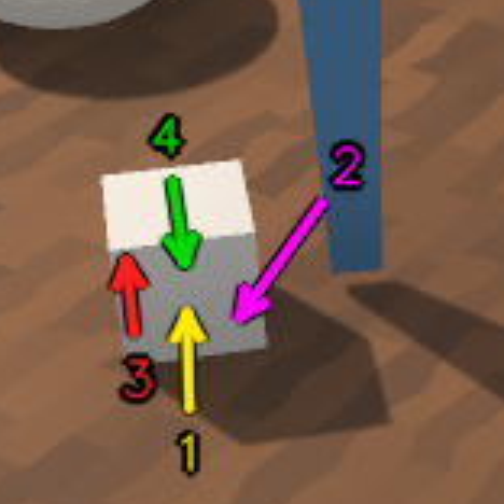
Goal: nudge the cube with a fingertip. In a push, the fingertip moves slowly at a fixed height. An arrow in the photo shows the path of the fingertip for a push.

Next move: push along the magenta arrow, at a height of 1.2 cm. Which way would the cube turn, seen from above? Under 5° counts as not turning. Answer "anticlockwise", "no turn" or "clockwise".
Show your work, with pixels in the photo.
The push goes from [321, 203] to [240, 316].
In the photo, it goes mostly down.
The center of mass is at [184, 261]. Projected to the push's height, it's at [186, 276].
The push's line passes right of the center of mass.
Pushing down, right of the center of mass, turns it clockwise.
Answer: clockwise
